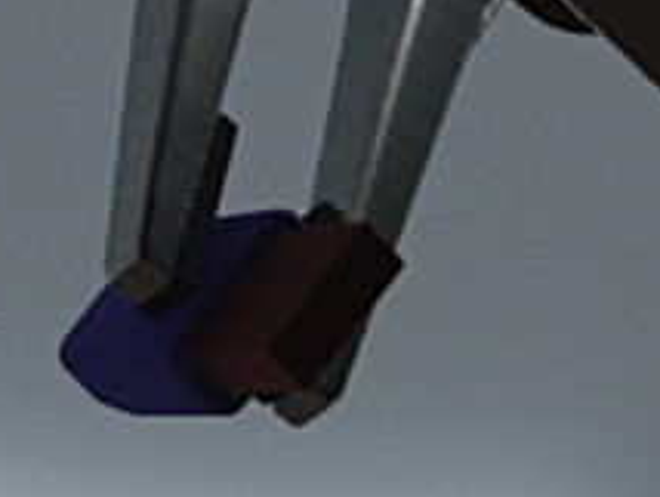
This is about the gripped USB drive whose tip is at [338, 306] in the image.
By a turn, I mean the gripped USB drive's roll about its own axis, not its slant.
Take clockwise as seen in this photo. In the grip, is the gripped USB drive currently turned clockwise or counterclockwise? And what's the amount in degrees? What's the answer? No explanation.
8 degrees clockwise
